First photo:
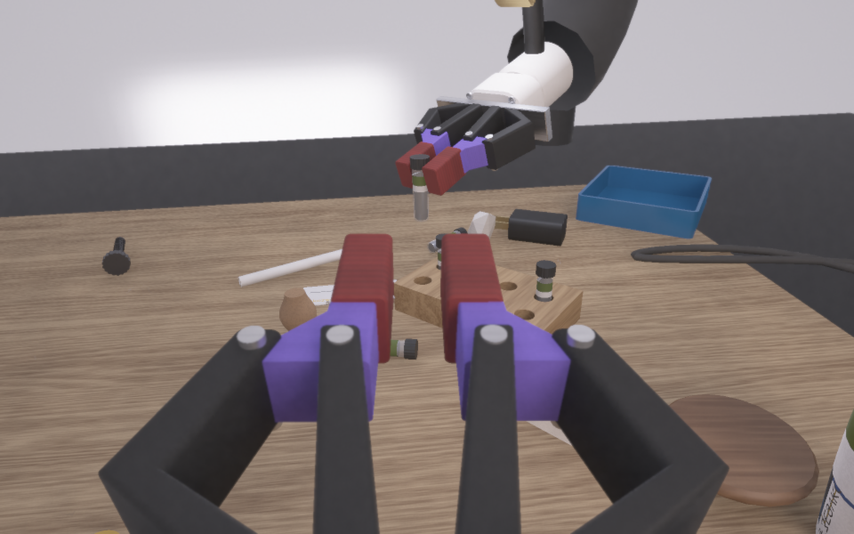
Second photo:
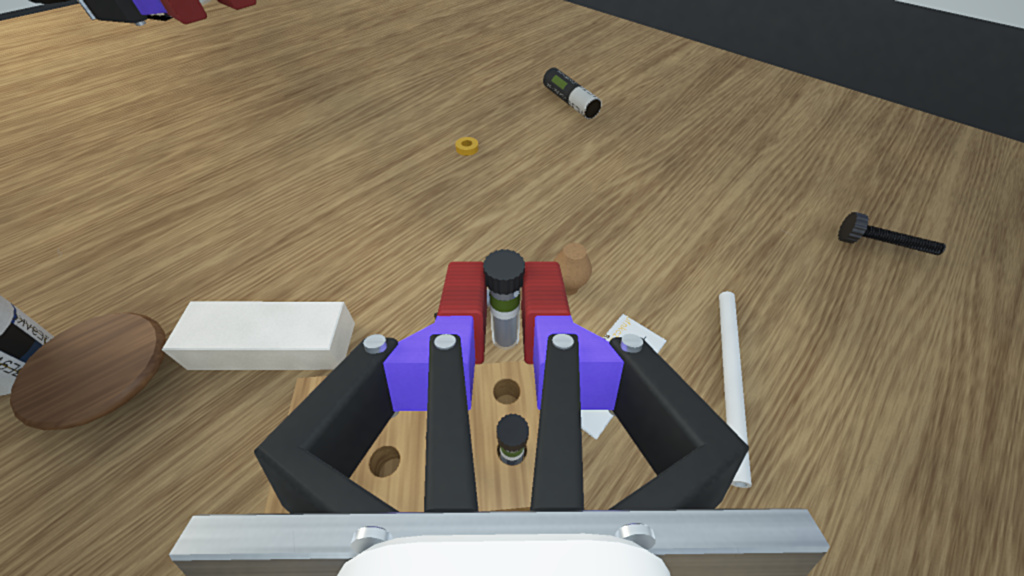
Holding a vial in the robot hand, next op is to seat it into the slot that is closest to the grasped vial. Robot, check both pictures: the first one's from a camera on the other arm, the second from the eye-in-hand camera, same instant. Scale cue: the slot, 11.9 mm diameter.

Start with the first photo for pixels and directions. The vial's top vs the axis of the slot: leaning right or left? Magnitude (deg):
0°
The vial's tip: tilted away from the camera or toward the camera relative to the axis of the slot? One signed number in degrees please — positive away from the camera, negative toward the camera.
1
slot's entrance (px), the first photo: [422, 280]
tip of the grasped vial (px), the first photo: [421, 219]
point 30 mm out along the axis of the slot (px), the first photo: [421, 238]
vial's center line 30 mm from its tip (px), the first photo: [420, 172]
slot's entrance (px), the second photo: [506, 391]
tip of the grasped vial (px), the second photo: [505, 339]
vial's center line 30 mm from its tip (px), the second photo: [504, 285]
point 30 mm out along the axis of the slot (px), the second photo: [506, 356]
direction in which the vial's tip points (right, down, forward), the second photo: [0.00, 0.63, 0.78]
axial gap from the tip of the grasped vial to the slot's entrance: 43.0 mm
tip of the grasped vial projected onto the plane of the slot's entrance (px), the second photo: [505, 391]
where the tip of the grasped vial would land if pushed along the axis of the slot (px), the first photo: [423, 280]
